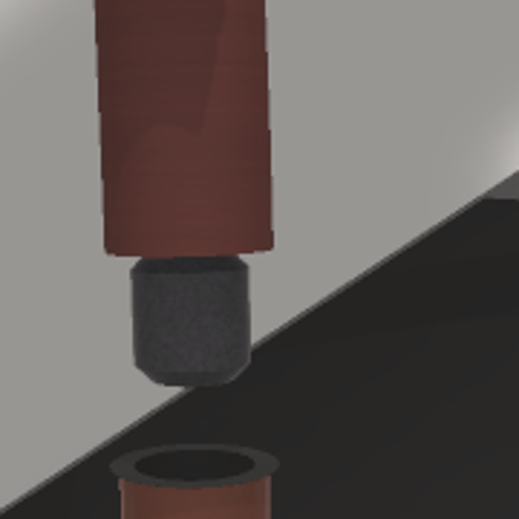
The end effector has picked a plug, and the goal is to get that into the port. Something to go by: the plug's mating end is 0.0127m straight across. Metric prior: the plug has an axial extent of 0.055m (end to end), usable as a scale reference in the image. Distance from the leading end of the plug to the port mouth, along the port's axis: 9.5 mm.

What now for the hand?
It's lined up and straight, so push it straight in.
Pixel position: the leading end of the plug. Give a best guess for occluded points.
(192, 379)
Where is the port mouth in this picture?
(194, 464)
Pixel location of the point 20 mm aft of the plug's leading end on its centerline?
(187, 193)
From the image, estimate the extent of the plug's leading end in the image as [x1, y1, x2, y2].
[152, 371, 233, 387]
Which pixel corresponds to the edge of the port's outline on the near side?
(195, 481)
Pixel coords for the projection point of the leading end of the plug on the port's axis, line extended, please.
(192, 379)
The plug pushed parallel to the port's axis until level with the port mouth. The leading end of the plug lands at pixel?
(194, 464)
